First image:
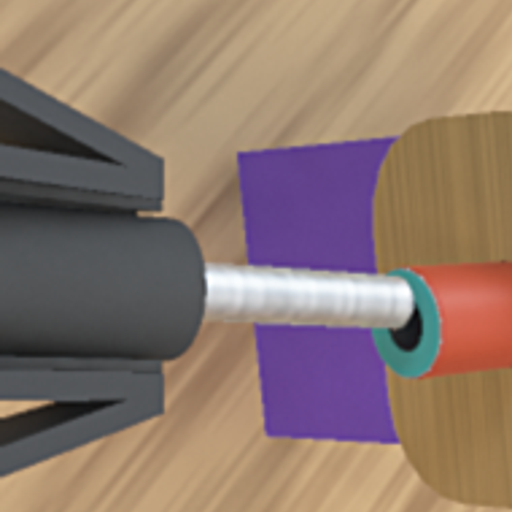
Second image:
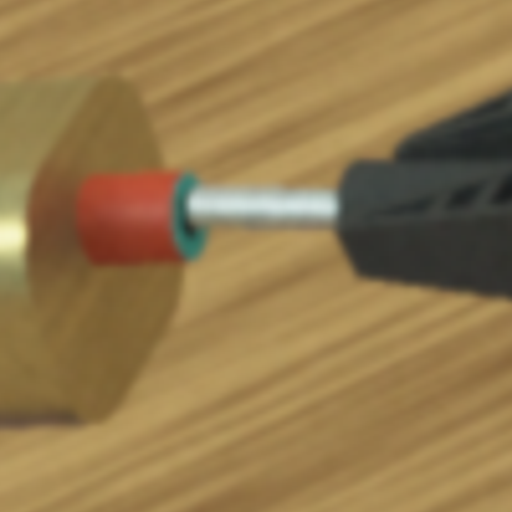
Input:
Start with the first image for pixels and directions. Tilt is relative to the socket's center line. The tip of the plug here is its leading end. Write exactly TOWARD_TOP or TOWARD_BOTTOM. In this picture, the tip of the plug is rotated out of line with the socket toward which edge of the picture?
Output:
TOWARD_BOTTOM
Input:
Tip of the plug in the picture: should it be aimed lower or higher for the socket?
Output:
higher
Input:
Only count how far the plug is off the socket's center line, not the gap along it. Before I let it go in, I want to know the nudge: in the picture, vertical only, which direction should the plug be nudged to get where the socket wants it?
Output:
Down
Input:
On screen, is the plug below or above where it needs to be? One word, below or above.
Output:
above
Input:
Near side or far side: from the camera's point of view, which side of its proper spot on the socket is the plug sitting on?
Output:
Near side
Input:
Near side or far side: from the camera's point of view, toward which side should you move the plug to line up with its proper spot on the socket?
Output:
Far side
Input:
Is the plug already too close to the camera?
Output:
Yes
